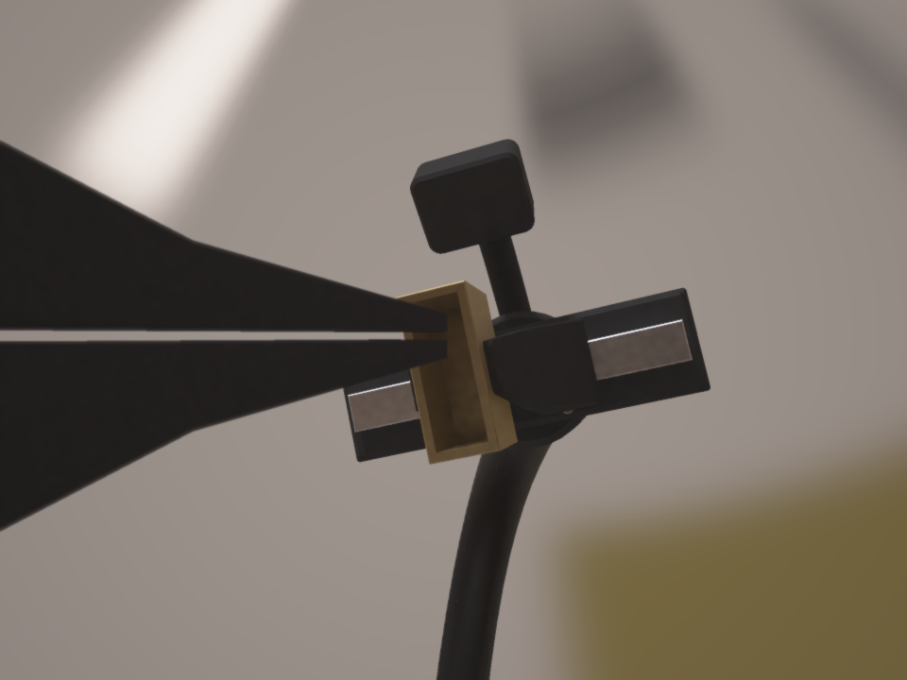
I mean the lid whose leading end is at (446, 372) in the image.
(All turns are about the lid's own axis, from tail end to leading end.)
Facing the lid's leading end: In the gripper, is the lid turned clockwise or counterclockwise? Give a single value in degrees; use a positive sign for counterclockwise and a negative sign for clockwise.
0

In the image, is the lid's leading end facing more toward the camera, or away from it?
toward

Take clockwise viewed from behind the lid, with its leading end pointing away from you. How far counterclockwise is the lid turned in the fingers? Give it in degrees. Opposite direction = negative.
0
